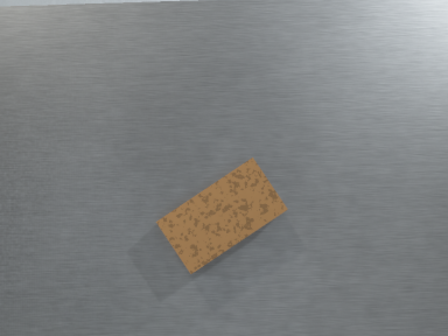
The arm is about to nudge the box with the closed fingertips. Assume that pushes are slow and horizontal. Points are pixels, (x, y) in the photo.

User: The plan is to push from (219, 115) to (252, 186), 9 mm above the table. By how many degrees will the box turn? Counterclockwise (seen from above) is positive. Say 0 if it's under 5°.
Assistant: -20
